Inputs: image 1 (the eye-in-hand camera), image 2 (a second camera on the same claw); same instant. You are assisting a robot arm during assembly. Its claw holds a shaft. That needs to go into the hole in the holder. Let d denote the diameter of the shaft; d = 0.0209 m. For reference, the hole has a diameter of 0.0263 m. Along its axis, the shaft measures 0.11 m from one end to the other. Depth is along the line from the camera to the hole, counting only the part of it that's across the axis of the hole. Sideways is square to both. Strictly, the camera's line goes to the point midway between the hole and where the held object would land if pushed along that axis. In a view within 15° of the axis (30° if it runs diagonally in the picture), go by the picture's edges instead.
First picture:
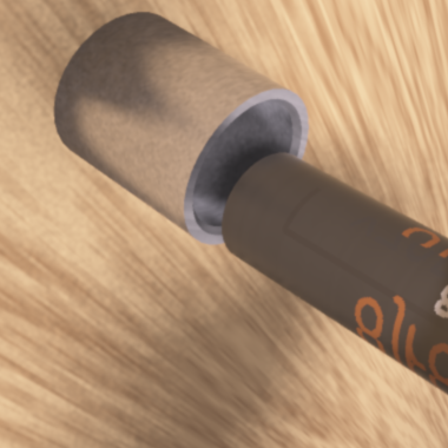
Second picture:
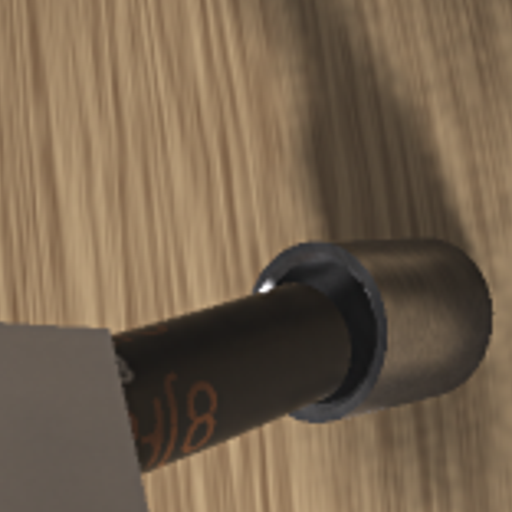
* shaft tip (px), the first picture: (266, 206)
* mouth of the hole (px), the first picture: (249, 167)
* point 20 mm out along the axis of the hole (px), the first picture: (330, 219)
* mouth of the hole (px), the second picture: (312, 332)
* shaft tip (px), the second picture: (300, 342)
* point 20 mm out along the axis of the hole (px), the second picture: (234, 341)
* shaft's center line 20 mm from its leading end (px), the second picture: (219, 372)
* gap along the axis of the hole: 9 mm
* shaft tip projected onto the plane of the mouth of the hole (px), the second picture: (333, 338)
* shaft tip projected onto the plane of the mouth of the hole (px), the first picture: (230, 182)

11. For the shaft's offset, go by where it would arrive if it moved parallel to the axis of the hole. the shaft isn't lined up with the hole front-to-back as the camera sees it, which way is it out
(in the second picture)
forward, toward the camera

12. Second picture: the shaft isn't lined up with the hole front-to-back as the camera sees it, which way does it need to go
back, away from the camera

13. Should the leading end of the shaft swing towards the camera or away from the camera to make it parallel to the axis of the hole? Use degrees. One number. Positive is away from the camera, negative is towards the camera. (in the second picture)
0

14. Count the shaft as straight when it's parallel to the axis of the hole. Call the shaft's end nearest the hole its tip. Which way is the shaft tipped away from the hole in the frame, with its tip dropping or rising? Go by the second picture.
rising

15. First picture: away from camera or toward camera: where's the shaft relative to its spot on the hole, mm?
toward camera, 3 mm
